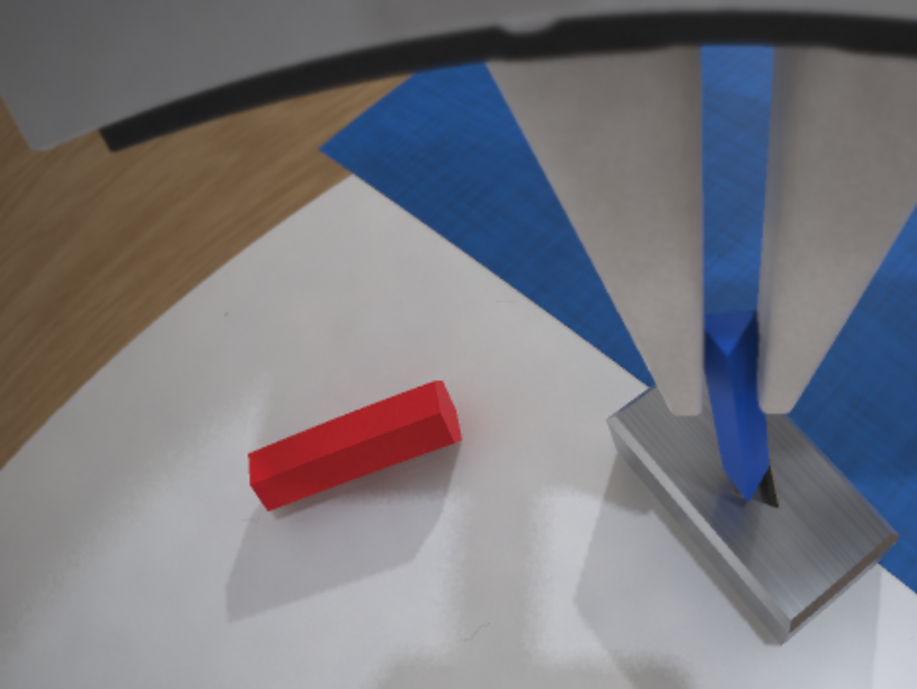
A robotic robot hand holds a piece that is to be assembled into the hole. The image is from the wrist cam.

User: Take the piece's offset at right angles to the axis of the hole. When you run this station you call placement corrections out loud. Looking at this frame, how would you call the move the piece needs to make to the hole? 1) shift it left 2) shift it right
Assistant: 2
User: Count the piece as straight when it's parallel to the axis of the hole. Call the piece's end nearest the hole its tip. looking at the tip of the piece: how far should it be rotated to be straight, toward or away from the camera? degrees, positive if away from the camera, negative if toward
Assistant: +6°
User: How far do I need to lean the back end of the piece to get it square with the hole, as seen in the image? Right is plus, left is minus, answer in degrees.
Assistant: 6°
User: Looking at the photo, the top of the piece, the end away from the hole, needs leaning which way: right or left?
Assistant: right
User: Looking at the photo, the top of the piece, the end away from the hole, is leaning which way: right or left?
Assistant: left
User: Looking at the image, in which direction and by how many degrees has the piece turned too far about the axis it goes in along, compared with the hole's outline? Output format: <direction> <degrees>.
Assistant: clockwise 37
